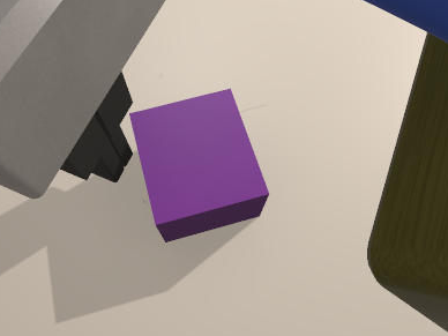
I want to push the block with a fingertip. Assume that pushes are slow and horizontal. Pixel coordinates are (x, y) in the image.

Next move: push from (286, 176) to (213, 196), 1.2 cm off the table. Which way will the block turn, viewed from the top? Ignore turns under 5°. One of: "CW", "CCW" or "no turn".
CW
